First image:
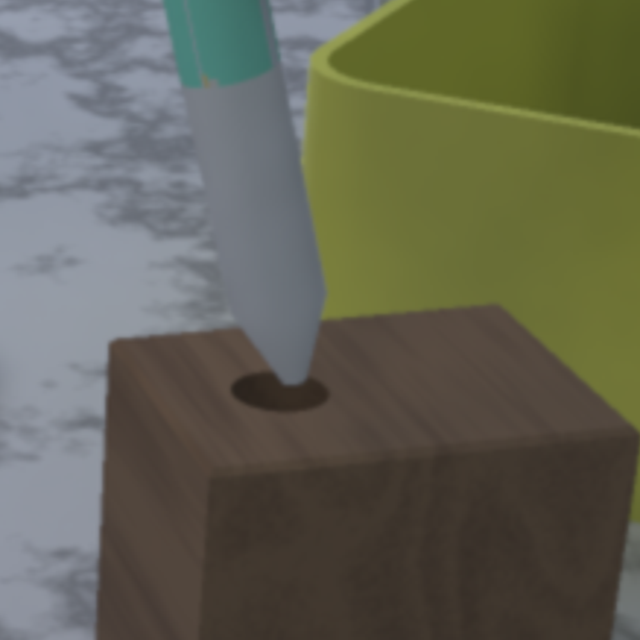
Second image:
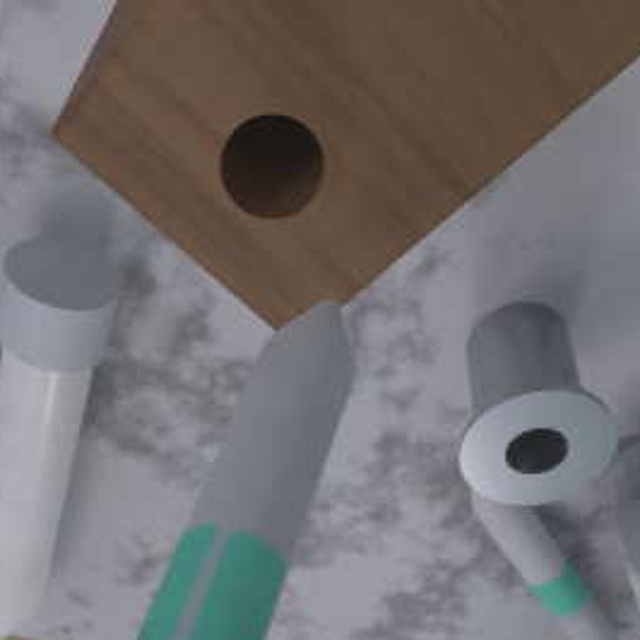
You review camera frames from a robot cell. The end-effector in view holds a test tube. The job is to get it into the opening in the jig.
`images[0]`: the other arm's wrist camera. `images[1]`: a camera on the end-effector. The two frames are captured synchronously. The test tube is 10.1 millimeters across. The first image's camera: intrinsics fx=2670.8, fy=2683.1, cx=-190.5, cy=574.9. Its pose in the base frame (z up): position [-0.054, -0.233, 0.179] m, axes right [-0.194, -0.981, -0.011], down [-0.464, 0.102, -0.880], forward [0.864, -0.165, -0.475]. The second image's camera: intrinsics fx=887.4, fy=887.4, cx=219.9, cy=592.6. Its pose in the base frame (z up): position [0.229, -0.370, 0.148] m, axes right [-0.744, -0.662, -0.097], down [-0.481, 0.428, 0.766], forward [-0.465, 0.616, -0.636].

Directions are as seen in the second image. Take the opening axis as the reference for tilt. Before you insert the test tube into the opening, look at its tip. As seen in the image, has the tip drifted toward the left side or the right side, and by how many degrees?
The right side, 13 degrees
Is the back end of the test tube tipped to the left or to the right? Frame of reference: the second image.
left
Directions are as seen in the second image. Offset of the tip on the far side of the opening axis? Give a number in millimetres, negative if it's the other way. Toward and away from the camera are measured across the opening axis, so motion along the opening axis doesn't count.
11.4
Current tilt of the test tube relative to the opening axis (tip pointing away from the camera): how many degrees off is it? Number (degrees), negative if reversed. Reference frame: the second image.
-8
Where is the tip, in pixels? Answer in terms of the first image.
(294, 379)
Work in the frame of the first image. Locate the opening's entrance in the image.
(280, 391)
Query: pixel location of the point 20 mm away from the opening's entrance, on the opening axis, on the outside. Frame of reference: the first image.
(293, 222)
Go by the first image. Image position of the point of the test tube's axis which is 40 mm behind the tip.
(219, 20)
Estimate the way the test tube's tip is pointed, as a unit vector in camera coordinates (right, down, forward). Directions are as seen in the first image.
[0.27, 0.86, 0.43]
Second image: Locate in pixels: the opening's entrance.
(271, 168)
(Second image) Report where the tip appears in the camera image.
(329, 308)
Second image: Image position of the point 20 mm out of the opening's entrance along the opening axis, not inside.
(258, 270)
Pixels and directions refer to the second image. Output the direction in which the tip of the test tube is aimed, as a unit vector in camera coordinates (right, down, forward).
[0.31, -0.81, 0.50]
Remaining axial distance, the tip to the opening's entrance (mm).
7.5 mm
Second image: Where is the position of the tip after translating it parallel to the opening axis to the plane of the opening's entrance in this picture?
(331, 271)
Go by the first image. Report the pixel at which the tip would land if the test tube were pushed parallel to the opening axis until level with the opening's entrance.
(289, 443)
